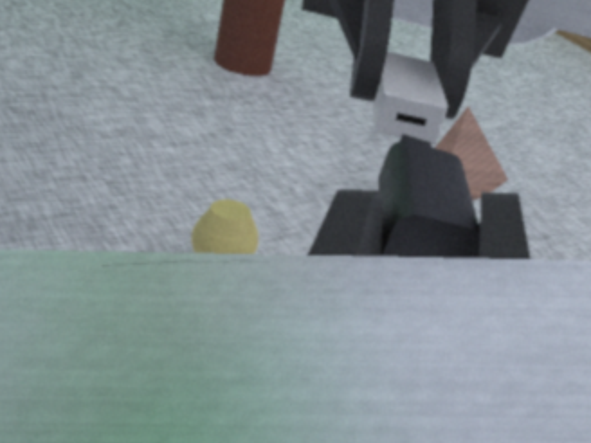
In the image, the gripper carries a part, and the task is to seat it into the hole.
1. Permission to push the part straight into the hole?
Not yet. Tilt the part's tail end 3 degrees towards the camera, pivoting on its tip. Roll it 5 degrees counterclockwise, as seen from its tail end. Then guide it straight in.

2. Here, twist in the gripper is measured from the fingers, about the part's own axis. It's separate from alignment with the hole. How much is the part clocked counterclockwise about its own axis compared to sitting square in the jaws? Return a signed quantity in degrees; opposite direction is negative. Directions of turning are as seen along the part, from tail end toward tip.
-20

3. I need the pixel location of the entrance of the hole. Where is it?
(411, 119)

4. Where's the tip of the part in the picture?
(415, 140)

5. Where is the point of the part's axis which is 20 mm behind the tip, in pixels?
(424, 196)

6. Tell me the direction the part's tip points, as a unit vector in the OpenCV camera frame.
[-0.14, -0.49, 0.86]

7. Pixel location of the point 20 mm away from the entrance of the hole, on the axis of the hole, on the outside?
(419, 162)

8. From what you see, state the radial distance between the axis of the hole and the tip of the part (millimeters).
0.0
